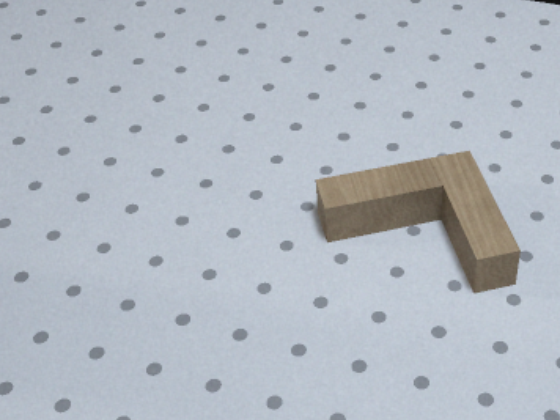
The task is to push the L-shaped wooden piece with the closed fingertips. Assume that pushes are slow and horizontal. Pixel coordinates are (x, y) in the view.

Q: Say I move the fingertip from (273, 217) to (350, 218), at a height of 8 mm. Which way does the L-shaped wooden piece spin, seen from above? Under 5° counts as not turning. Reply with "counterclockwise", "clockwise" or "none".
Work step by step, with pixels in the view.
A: In the view, it goes mostly right.
The center of mass is at (429, 210). Projected to the push's height, it's at (428, 218).
The push's line passes through the center of mass.
Pushing right, through the center of mass, slides it with almost no turn.
Answer: none
